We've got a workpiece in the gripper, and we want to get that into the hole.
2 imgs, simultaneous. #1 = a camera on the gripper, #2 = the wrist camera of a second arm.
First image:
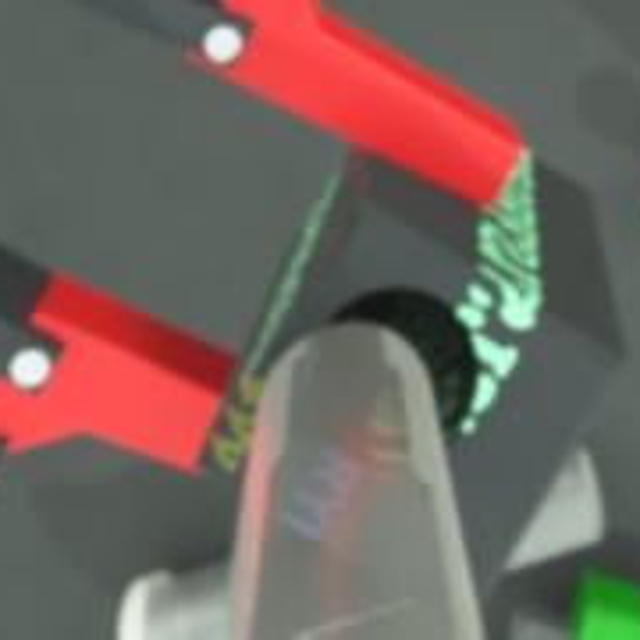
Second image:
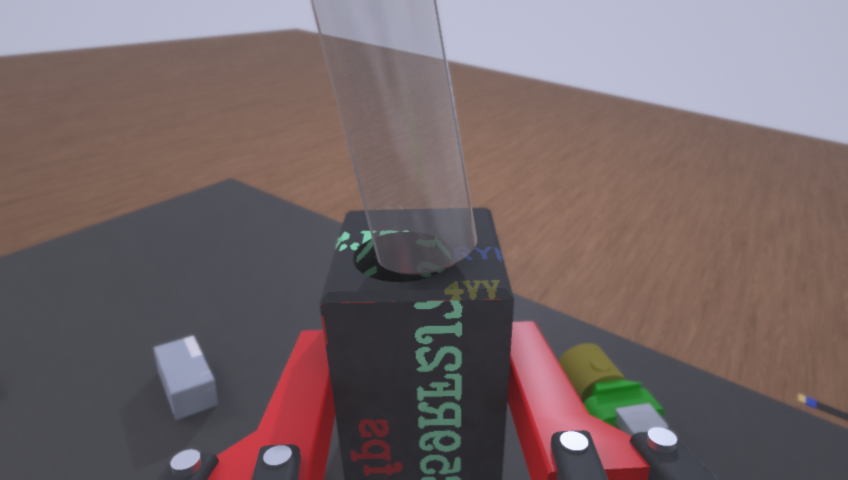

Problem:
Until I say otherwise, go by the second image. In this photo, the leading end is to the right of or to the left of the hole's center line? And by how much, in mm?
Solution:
5.4 mm right

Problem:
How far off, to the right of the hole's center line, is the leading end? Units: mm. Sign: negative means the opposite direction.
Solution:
5.4

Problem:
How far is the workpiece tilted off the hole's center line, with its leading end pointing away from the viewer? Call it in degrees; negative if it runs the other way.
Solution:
-3

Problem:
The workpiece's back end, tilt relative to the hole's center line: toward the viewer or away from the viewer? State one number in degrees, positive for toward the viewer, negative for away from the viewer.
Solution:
-3

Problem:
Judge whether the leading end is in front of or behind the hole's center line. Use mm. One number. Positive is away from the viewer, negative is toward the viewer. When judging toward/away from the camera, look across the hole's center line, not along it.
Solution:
-3.5

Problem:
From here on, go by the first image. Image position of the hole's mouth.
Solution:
(393, 376)

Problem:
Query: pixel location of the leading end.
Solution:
(344, 413)

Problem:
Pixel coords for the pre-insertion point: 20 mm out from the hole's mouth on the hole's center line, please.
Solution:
(378, 464)

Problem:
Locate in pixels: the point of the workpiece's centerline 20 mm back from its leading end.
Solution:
(346, 484)

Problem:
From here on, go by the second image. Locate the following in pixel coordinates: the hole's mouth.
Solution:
(403, 254)

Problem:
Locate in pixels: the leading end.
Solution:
(427, 251)

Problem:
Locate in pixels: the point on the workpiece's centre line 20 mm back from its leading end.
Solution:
(408, 162)

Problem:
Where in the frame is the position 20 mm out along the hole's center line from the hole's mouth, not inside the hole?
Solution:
(399, 170)

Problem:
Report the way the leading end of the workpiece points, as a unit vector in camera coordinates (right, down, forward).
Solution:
[0.19, 0.89, 0.42]

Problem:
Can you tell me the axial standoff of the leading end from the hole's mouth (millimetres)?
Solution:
2.8

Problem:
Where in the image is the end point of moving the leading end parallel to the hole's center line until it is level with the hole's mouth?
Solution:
(427, 262)

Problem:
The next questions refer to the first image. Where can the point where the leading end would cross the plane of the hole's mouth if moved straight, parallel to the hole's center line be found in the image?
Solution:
(347, 401)

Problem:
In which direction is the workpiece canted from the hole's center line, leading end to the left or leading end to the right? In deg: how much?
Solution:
6° left

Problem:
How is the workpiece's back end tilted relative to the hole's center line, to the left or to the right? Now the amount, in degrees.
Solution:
6° right

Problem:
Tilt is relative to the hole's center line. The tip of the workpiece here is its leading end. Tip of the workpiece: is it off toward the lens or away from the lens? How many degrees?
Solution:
Away from the lens, 8°

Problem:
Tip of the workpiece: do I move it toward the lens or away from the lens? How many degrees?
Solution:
Toward the lens, 8°
